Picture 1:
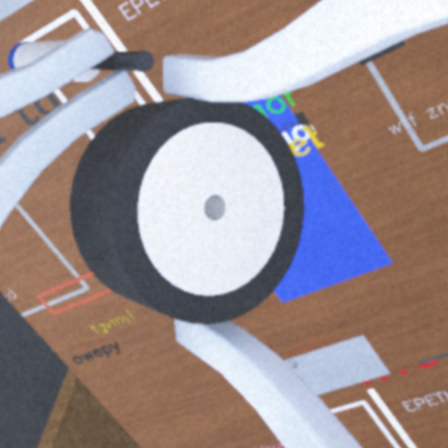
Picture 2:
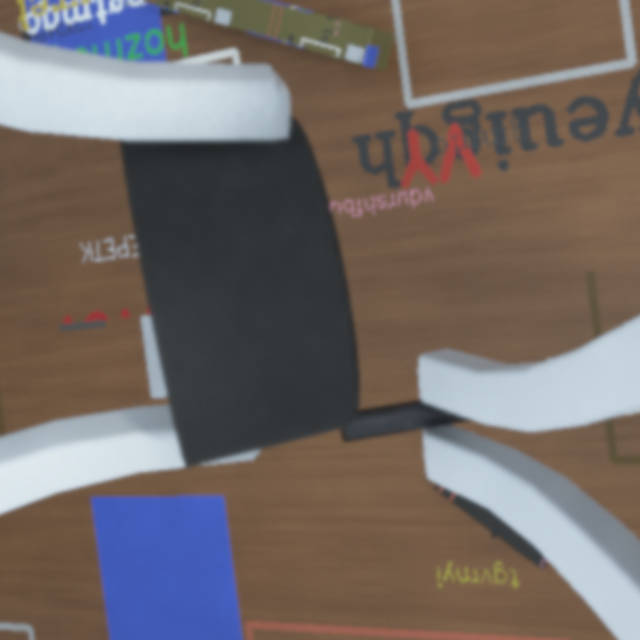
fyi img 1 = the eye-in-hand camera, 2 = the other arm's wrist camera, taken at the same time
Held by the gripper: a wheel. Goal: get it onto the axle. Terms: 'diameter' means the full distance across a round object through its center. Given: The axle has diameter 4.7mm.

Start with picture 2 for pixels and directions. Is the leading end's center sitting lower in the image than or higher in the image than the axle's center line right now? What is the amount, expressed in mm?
Higher, 23 mm
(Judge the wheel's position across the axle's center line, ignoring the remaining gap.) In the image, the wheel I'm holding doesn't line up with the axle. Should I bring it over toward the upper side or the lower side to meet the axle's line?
lower
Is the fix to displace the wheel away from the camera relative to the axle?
Yes
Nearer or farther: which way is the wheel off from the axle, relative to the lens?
Nearer
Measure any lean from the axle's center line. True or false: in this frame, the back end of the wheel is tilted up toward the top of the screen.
False
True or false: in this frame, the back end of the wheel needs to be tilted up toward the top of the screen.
True
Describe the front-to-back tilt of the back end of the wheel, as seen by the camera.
Leaning away from the camera
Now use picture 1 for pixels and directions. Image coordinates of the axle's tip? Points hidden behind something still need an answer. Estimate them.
(144, 61)
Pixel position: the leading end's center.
(162, 200)
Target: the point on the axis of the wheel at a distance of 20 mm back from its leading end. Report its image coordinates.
(209, 206)
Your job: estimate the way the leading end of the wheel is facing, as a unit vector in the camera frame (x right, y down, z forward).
[-0.49, 0.10, 0.87]
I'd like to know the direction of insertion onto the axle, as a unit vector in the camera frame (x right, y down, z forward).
[-0.50, -0.01, 0.87]
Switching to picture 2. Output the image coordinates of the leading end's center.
(319, 269)
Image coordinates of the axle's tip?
(342, 427)
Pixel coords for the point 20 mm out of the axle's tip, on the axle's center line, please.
(209, 449)
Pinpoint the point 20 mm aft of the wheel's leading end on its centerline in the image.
(169, 299)
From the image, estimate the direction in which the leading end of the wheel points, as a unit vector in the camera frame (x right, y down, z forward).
[0.94, -0.19, 0.27]
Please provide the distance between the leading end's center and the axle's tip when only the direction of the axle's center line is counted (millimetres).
5 mm
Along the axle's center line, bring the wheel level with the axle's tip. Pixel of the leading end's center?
(352, 265)
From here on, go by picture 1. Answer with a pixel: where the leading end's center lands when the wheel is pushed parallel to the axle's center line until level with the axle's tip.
(153, 197)
